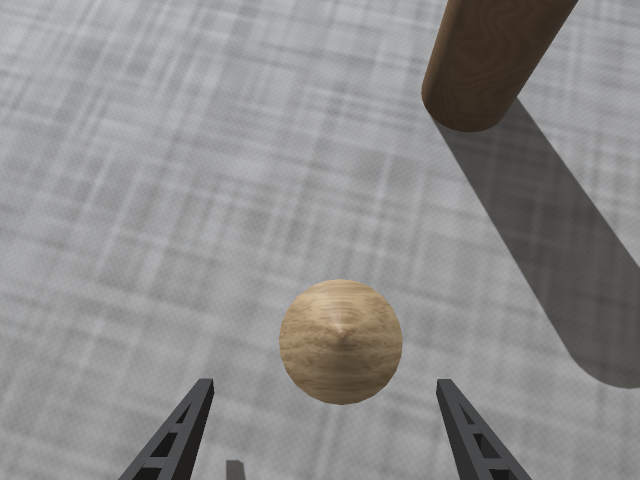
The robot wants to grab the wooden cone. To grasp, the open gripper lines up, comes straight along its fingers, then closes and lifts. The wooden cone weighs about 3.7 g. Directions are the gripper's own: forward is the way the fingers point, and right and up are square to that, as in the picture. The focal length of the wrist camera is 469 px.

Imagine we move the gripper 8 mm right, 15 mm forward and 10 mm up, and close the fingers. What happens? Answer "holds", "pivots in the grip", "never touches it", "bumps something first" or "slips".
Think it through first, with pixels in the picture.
Open fingertips: [246, 331] and [454, 332]
Their height above the table: 11 mm
Way in: clear.
The fingers overlap it by 3 mm from their tips.
They meet a corner or a slope.
That's too steep for friction to hold.
Answer: slips
